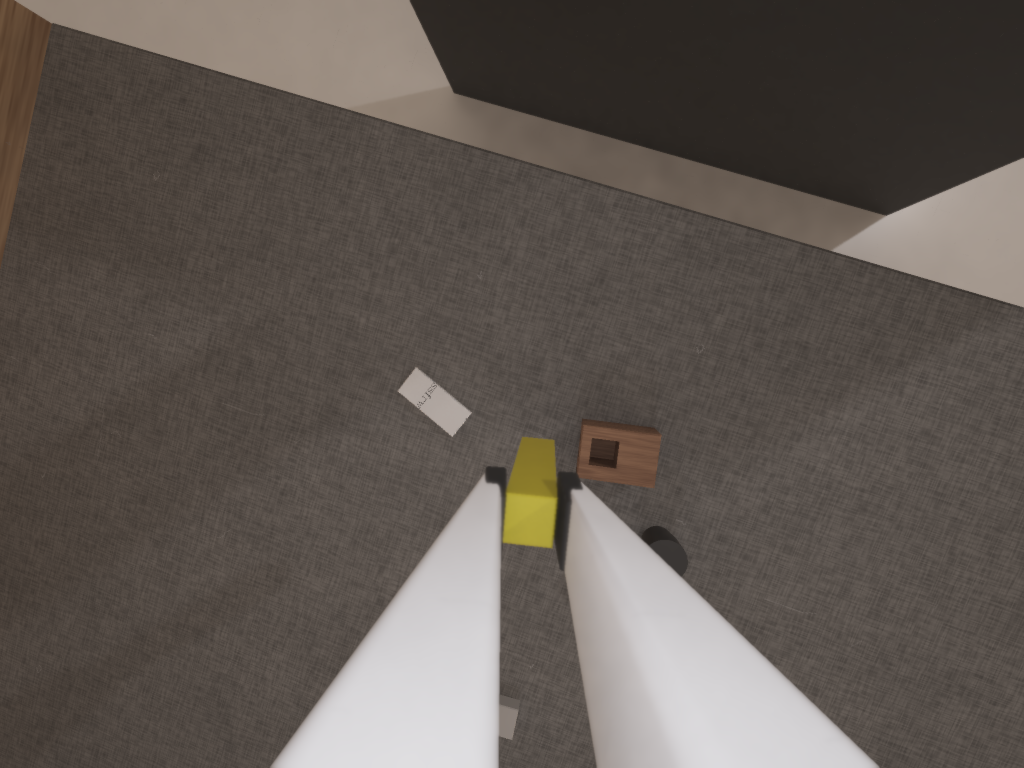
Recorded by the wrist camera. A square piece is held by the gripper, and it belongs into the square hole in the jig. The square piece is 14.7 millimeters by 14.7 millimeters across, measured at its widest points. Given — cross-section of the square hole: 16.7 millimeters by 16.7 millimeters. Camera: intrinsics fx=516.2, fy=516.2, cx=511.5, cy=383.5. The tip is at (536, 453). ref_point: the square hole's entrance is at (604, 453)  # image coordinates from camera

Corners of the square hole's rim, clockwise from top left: (591, 437), (619, 441), (616, 468), (588, 464)
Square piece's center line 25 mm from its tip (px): (535, 466)
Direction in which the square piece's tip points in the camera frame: [0.07, -0.08, 0.99]
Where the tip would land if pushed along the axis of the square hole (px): (546, 426)
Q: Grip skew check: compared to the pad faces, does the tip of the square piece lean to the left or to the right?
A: Right
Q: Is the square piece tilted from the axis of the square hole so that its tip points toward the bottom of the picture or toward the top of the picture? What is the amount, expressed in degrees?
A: 0°
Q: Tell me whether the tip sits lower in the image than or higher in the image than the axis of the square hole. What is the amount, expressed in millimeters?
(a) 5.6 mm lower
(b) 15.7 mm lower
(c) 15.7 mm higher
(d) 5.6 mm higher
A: c
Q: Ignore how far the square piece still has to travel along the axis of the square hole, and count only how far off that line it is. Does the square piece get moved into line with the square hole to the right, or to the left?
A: right
